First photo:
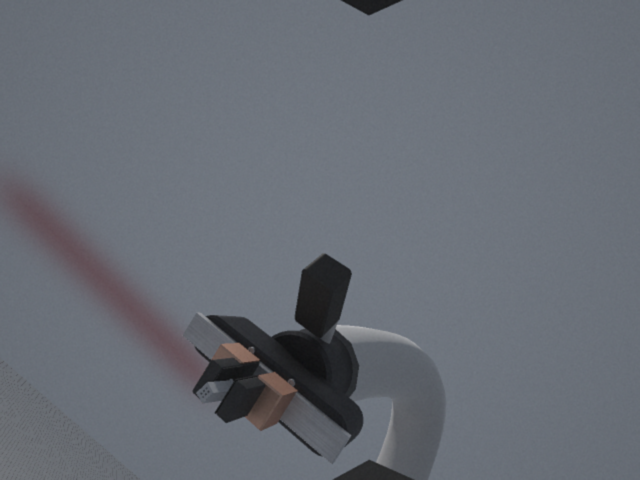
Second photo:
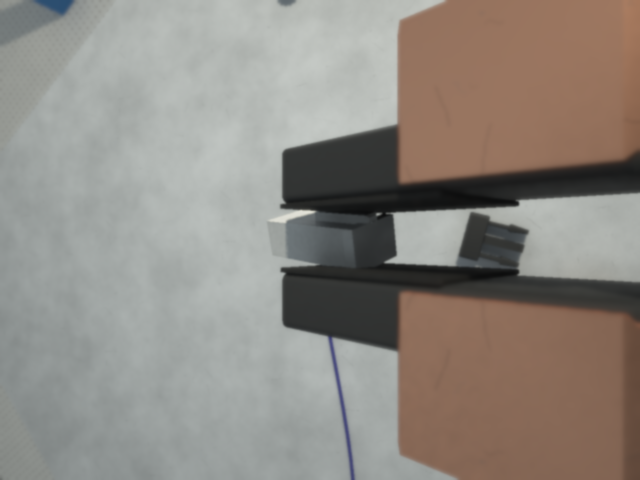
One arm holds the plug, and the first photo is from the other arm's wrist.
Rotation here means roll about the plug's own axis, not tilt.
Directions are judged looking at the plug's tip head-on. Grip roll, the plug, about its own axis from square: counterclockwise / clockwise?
clockwise
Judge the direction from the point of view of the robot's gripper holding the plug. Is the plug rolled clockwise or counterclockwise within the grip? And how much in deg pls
counterclockwise, 16°
